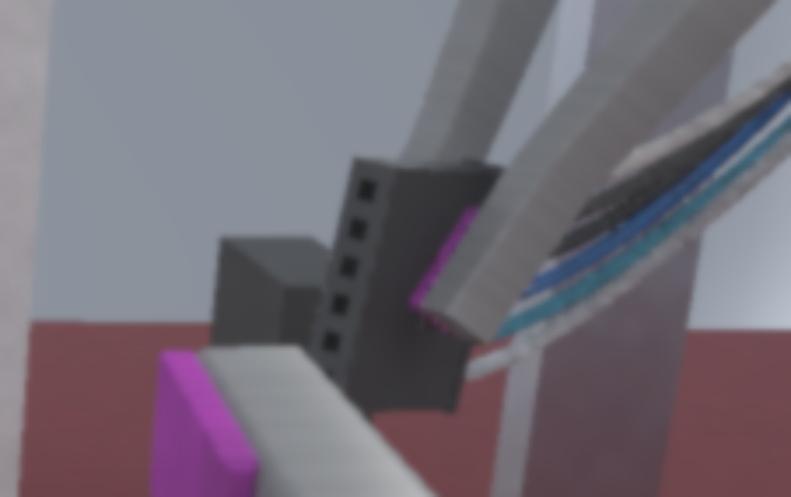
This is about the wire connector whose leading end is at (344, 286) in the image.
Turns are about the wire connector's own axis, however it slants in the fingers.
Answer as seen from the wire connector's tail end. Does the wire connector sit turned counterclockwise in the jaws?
Yes
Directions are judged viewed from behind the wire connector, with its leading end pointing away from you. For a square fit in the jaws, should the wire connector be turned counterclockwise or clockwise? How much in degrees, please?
Clockwise, 5°
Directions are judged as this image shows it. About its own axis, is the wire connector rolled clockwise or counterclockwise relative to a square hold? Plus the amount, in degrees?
Clockwise, 5°
